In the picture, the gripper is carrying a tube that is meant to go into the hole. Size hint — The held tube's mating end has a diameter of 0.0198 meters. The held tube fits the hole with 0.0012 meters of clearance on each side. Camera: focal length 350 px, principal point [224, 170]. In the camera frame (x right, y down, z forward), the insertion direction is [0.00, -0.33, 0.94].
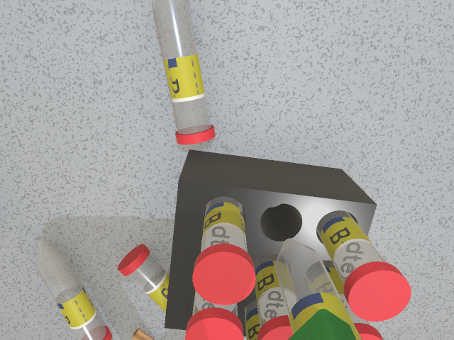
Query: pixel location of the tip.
[289, 242]
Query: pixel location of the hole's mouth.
[281, 222]
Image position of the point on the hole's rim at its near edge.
[275, 204]
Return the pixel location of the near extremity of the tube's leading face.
[288, 238]
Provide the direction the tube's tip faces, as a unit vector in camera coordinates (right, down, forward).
[-0.03, -0.35, 0.94]
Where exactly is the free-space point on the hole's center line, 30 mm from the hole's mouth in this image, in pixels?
[291, 254]
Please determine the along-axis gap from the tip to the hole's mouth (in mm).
18
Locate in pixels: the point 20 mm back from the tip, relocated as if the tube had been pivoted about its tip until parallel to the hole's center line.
[297, 267]
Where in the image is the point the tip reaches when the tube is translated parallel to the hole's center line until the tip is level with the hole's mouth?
[283, 224]
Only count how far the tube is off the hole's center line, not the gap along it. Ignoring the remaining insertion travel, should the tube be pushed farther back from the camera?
No.
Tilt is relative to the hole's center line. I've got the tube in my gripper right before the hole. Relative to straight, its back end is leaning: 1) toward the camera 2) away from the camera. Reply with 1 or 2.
2
